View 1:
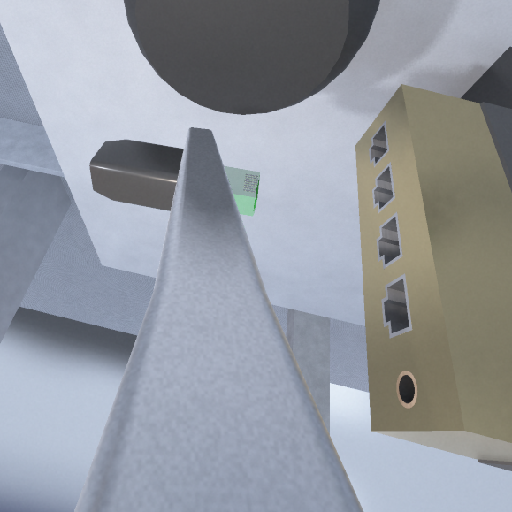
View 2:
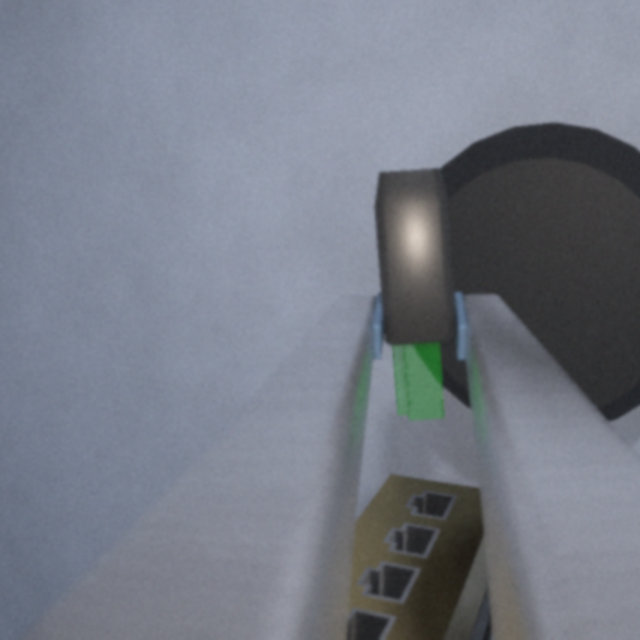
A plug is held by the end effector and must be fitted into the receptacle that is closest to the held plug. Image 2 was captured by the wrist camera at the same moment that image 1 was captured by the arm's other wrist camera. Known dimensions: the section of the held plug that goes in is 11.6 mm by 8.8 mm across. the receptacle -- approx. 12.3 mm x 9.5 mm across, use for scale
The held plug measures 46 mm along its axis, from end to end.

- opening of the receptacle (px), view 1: (390, 240)
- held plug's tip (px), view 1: (256, 193)
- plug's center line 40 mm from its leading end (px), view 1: (119, 169)
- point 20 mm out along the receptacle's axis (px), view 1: (322, 223)
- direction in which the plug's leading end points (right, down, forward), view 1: [0.98, 0.18, -0.11]
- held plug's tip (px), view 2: (426, 410)
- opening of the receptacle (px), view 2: (391, 581)
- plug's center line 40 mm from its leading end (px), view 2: (411, 201)
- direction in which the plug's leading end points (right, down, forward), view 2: [0.07, 0.98, 0.16]
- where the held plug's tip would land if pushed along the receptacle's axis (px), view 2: (416, 585)
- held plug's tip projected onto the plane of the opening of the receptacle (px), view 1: (401, 230)
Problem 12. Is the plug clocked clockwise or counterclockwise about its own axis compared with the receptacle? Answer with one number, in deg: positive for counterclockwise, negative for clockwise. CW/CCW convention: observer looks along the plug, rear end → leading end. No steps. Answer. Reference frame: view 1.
15
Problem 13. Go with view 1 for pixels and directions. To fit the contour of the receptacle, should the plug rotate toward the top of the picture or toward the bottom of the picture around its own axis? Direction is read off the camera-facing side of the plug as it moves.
down
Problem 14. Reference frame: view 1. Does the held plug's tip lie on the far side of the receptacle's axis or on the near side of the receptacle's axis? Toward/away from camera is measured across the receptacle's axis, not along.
near side
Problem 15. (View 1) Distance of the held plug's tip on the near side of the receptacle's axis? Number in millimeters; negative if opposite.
4.3
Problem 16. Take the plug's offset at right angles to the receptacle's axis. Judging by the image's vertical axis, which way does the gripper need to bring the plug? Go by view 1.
Down
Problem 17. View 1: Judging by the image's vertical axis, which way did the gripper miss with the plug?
Up
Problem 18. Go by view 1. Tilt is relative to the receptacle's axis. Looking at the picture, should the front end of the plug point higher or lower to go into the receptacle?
lower
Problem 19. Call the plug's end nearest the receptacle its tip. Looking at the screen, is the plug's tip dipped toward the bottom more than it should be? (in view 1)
No
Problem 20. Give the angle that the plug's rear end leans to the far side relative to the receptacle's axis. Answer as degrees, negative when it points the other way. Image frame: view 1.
5
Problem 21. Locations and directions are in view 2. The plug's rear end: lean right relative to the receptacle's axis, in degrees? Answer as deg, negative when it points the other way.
-7
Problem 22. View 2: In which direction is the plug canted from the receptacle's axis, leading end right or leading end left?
right
